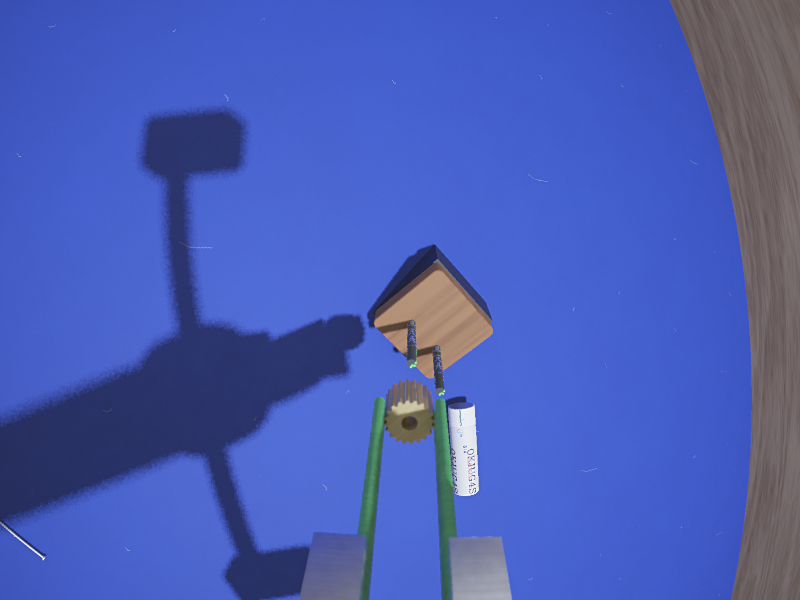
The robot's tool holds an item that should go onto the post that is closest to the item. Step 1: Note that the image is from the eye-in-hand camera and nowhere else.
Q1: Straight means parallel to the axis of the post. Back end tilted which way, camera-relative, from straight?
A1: Toward the camera.
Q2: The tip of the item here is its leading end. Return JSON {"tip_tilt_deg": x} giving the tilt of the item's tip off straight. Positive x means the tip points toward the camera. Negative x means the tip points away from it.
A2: {"tip_tilt_deg": -8}
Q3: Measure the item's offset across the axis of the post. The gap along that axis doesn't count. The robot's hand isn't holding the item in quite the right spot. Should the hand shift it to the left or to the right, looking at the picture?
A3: It should shift it to the right.
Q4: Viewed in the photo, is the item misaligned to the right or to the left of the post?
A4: Left
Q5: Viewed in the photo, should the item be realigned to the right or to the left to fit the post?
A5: Right
